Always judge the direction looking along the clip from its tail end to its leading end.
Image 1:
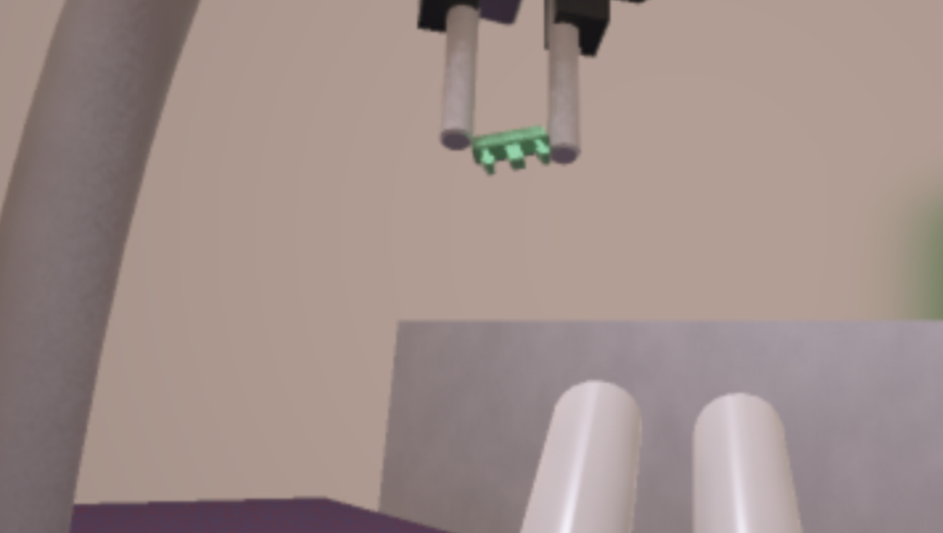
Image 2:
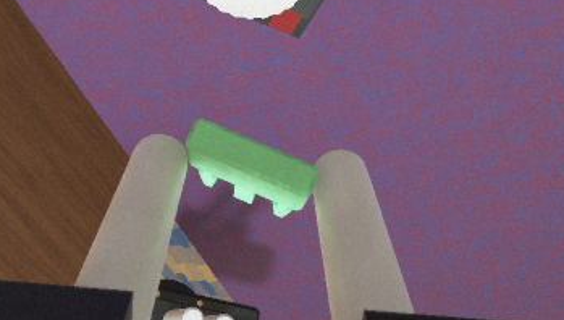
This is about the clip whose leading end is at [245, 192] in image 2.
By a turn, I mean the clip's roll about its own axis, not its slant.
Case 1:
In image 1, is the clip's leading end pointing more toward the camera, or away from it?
toward
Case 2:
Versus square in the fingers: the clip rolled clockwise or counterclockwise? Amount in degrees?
clockwise, 18°
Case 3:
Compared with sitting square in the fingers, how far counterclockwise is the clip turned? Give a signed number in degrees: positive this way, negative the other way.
-18
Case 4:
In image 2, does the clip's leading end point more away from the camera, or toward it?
away
